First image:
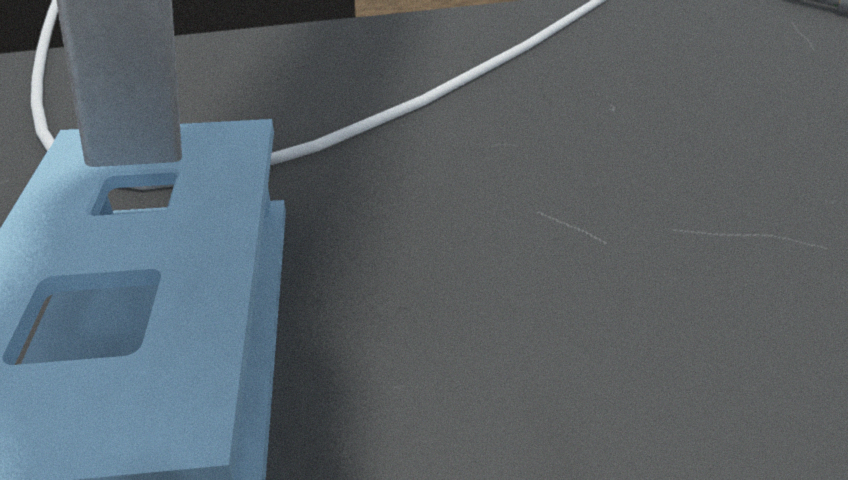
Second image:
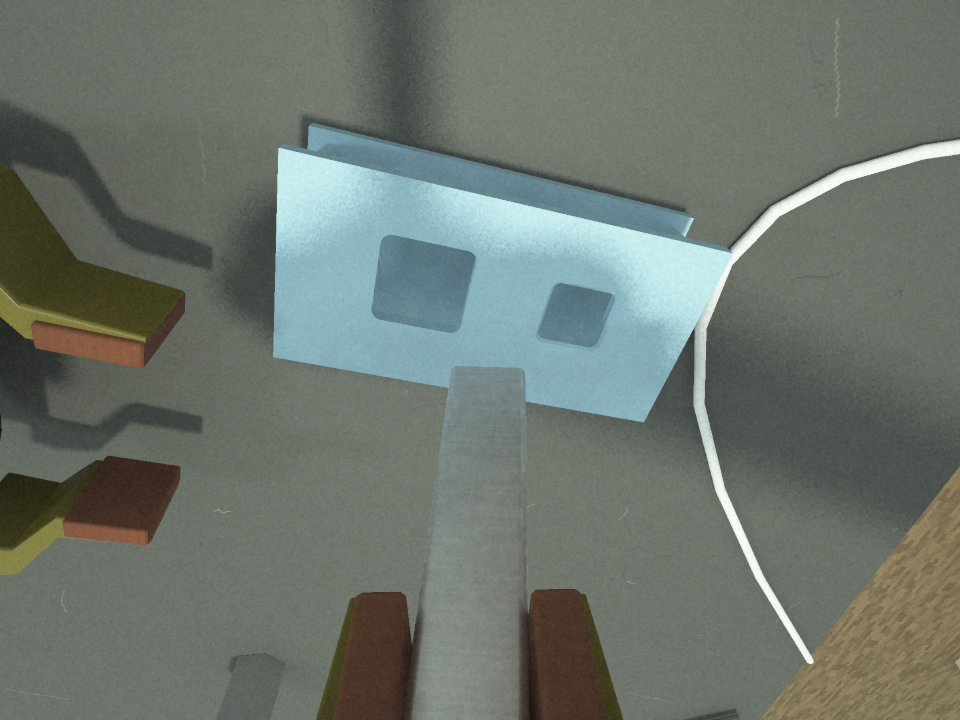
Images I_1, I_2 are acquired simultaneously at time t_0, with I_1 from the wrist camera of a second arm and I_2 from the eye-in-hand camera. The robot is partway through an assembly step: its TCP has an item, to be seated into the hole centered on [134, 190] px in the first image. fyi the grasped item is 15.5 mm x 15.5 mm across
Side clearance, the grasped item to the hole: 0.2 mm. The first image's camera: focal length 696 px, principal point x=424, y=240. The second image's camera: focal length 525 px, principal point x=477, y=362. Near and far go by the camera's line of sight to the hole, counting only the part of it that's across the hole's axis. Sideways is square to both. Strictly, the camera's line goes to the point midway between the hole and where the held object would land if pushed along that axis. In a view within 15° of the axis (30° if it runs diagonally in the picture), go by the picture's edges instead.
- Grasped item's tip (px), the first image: x=132, y=139
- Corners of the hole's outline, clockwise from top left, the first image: x=105, y=173, x=177, y=169, x=165, y=209, x=87, y=214
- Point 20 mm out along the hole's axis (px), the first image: x=109, y=108
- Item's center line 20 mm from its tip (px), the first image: x=119, y=32
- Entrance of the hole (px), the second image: x=576, y=317
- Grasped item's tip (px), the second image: x=487, y=393
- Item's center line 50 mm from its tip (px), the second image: x=473, y=638
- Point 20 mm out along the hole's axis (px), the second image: x=592, y=362
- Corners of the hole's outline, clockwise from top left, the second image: x=556, y=282, x=618, y=296, x=595, y=350, x=536, y=338
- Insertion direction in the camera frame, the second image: [-0.02, -0.56, 0.83]
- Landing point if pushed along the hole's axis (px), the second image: x=484, y=335
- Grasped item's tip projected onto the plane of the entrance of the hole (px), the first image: x=163, y=247

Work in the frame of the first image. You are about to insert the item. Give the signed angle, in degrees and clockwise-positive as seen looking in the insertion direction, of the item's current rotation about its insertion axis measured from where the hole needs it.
-14°

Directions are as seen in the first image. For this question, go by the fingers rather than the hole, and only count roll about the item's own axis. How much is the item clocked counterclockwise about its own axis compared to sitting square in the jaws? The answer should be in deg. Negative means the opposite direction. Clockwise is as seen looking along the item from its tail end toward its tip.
1

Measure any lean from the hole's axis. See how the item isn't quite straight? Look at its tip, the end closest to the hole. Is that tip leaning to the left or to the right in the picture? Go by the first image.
Left

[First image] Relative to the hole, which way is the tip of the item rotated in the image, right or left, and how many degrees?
Left, 8 degrees

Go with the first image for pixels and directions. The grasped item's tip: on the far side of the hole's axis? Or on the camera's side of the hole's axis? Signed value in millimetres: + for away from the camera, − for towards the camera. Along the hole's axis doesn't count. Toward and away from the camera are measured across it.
-23.4

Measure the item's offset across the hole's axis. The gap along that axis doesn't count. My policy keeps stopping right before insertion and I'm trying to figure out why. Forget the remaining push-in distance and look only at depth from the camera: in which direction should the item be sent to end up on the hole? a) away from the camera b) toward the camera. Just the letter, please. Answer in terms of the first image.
a

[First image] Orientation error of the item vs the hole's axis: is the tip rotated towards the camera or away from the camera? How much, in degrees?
Away, 5°

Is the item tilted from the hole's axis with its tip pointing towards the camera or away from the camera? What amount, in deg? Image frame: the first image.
Away, 5°
